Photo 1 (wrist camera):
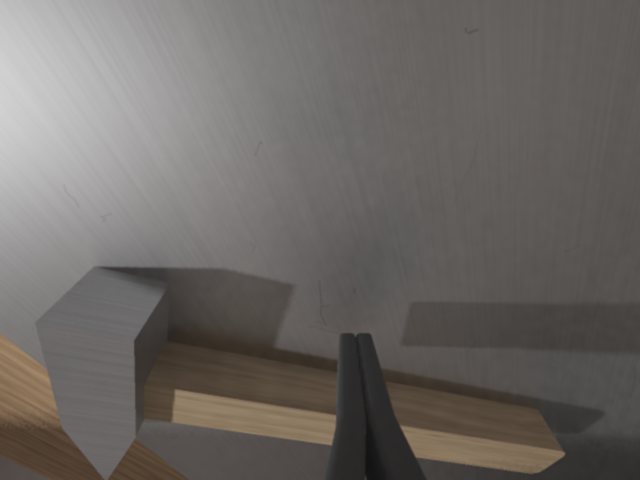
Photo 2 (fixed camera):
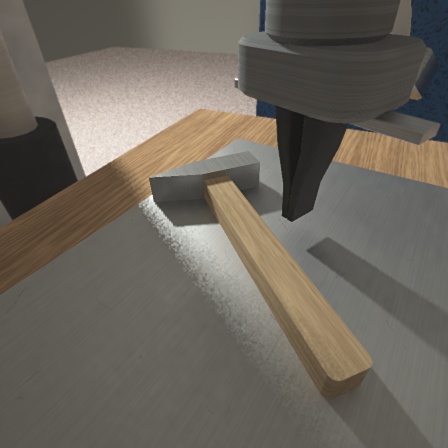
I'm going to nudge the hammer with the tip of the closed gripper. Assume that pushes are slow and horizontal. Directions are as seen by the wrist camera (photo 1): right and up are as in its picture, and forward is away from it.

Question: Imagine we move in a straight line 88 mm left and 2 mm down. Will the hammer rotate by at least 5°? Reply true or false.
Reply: true

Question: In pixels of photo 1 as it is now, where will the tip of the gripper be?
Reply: [82, 362]
